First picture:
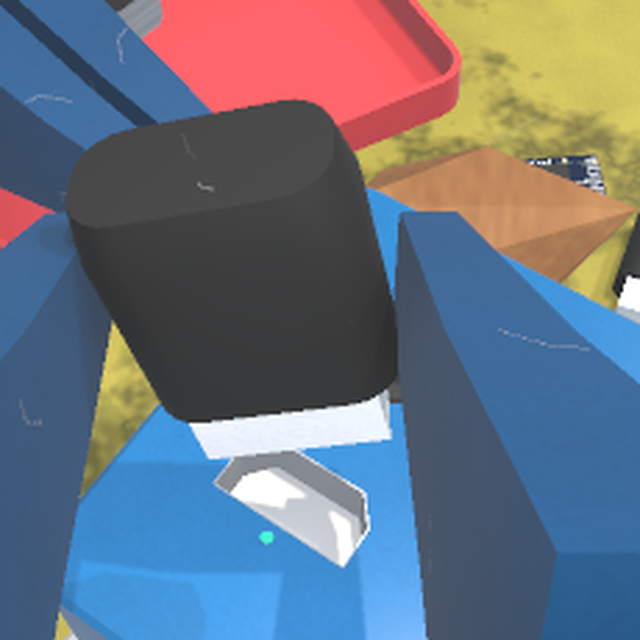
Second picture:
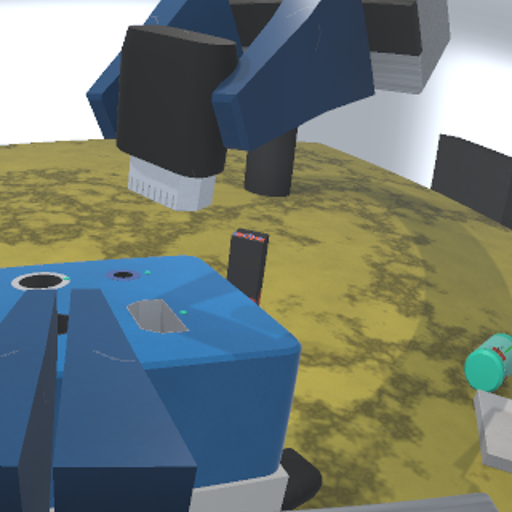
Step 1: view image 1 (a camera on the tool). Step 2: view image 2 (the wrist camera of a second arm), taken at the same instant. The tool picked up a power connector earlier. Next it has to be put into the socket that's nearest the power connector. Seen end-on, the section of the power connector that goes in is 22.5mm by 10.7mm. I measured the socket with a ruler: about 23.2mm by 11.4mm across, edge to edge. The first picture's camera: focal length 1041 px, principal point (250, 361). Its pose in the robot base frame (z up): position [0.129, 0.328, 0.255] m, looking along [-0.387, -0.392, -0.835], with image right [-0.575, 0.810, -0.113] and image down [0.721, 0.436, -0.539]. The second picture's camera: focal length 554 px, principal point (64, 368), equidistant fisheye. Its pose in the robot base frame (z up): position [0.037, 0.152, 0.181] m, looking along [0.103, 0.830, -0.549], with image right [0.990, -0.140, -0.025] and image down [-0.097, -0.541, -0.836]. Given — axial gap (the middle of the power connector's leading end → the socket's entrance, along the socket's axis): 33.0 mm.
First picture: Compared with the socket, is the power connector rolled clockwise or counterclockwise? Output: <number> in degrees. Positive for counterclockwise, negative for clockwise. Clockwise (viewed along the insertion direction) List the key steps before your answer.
Across its tip, its midline runs from (212, 424) to (389, 403)
Matched to the socket, that would run from (229, 382) to (375, 449)
So it's rolled about 34° counterclockwise
Answer: 34

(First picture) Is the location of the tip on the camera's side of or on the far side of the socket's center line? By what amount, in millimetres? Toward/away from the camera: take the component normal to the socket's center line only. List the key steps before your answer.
The first picture: tip at (299, 414), socket at (298, 494)
The second picture: tip at (164, 194), socket at (154, 315)
Let g be the gap along the axis, d the offset away from the first picture's camera, and s the offset to the right in the first picture
s ≈ -0.2 mm
In the first picture it looks 9.8 mm out along the axis: 0.38 g + 0.93 d = 9.8
In the second picture it looks 31.4 mm out along the axis: 0.93 g - 0.29 d + 0.24 s = 31.4
Solving: g = 32.9 mm, d = -2.9 mm
Answer: Camera's side, 2.9 mm

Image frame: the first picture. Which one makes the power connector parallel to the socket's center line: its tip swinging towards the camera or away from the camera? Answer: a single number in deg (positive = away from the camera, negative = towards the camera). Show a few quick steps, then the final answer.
Tip at (299, 414)
30 mm back along its center line: (232, 250)
If it were straight, that would be at (301, 278)
The difference has a component of 33.2 px away from the camera
At about 8.2 px/mm, that's 33.2 / 8.2 = 4.0 mm
Its rear end leans asin(4.0 / 30) = 8° that way, so its tip points towards the camera
Answer: 8

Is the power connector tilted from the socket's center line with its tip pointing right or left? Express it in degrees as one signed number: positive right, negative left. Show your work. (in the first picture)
Tip at (299, 414)
30 mm back along its center line: (232, 250)
If it were straight, that would be at (301, 278)
The difference has a component of 70.3 px left
At about 9.94 px/mm, that's 70.3 / 9.94 = 7.1 mm
Its rear end leans asin(7.1 / 30) = 14° that way, so its tip points right
Answer: 14
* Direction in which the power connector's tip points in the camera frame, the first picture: [0.26, 0.60, 0.76]
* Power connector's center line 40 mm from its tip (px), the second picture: (180, 42)
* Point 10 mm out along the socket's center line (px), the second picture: (155, 281)
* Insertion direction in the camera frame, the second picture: [0.04, 0.89, 0.46]
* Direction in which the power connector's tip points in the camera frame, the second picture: [-0.01, 0.73, 0.68]
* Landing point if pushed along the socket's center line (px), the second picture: (161, 313)
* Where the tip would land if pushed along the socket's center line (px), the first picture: (297, 512)

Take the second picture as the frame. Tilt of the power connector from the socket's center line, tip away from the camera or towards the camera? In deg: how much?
Away, 15°
